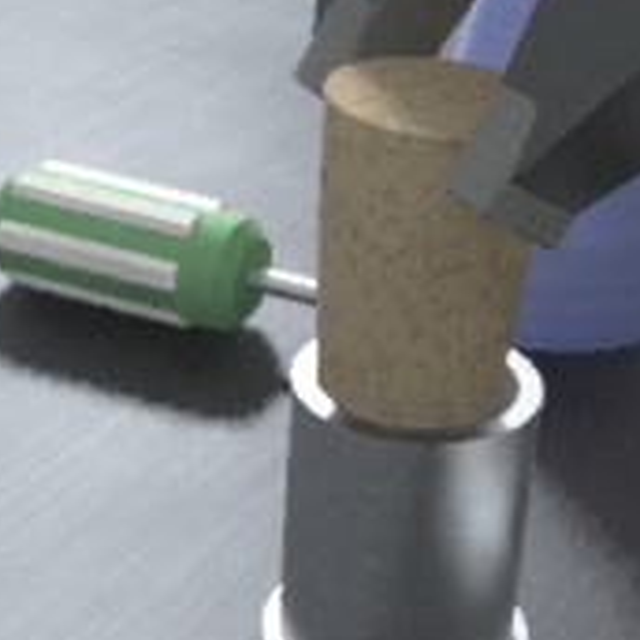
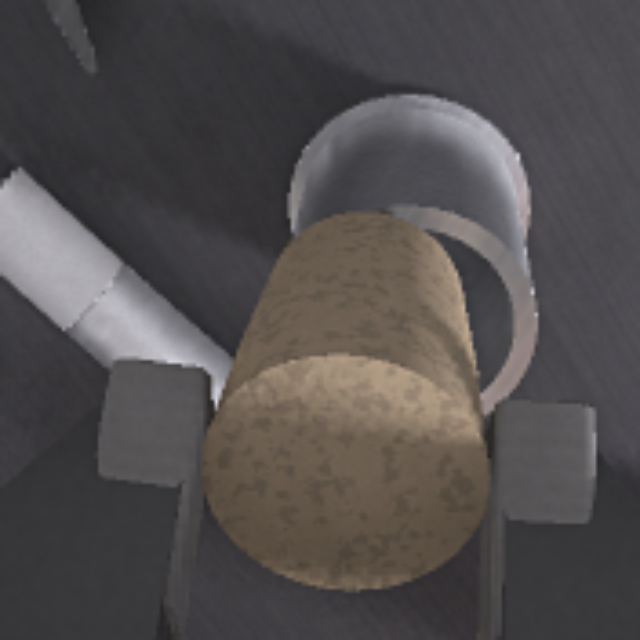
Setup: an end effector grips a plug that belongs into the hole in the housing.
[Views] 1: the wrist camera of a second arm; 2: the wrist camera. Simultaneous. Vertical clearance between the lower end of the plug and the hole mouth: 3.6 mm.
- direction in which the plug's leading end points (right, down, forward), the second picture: [-0.02, -0.25, 0.97]
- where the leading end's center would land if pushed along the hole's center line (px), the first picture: (406,405)
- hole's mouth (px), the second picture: (406,326)
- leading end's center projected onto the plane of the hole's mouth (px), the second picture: (366,288)
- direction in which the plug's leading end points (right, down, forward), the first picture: [-0.12, 0.90, 0.41]
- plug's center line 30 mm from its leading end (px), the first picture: (434,161)
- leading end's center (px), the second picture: (365,300)

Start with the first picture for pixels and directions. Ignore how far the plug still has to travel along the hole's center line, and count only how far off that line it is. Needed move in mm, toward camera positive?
-7.1 mm
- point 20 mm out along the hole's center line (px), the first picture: (430,240)
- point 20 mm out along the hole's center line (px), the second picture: (404,406)
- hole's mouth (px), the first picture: (417,379)
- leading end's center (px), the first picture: (408,380)
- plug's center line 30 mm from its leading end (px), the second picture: (350,433)

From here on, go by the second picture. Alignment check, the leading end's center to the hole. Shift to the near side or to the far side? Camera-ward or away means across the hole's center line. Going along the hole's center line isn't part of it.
far side

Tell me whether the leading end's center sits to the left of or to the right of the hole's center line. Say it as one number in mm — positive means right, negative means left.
-5.2

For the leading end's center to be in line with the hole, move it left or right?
right
